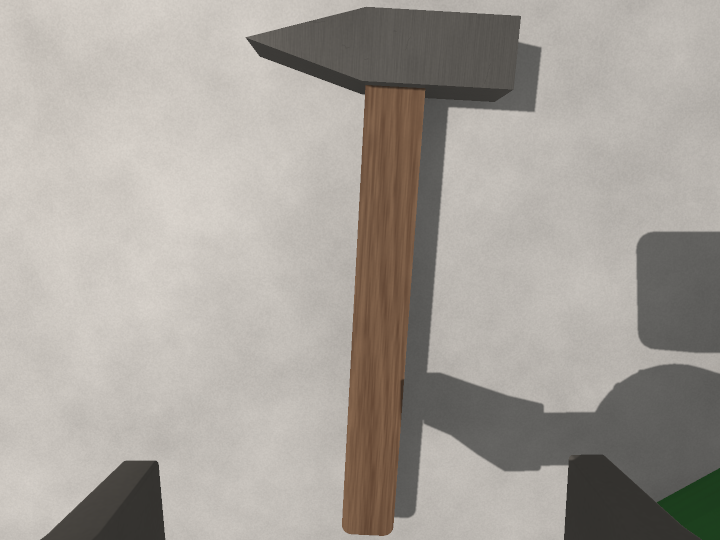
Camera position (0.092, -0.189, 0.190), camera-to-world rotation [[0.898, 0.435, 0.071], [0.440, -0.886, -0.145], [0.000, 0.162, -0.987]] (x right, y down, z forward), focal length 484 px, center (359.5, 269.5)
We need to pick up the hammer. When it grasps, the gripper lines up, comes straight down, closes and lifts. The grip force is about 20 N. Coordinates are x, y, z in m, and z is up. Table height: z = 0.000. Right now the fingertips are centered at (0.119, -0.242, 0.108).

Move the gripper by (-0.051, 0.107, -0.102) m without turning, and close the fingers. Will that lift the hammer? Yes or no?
No

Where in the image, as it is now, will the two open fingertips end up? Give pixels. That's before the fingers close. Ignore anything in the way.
(259, 20) and (470, 17)
